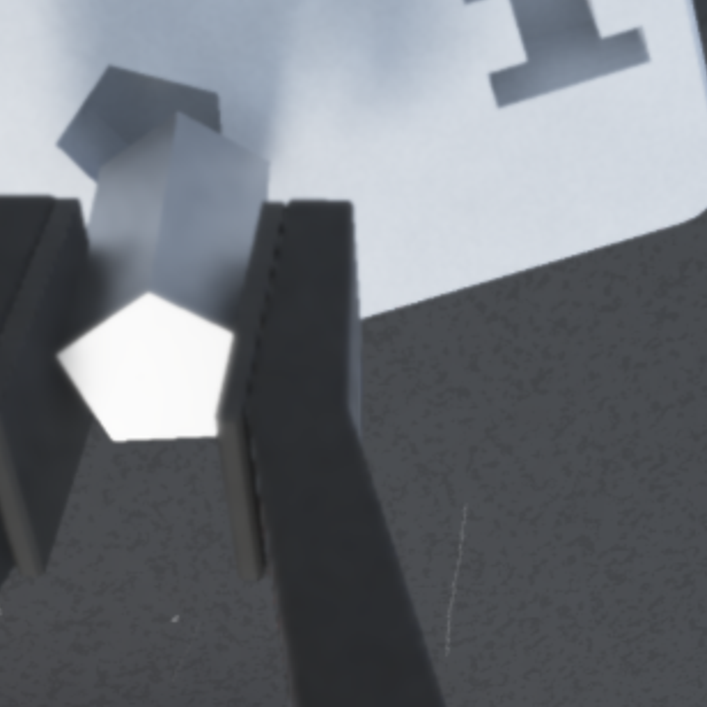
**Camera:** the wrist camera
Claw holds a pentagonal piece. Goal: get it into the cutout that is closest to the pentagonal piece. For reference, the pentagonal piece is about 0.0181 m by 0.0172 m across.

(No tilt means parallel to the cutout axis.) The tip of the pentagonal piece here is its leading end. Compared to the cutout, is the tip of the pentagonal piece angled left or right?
Right.
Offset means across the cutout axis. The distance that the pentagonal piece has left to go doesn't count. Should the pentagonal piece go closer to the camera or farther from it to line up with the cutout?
Closer
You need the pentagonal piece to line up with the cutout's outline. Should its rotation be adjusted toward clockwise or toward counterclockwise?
It should be adjusted toward counterclockwise.
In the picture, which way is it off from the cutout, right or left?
right
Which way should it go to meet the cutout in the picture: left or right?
Left
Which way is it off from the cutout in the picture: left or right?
Right
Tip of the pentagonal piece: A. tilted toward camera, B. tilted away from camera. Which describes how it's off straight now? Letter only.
A
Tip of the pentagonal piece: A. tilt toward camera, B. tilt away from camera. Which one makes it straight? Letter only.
B
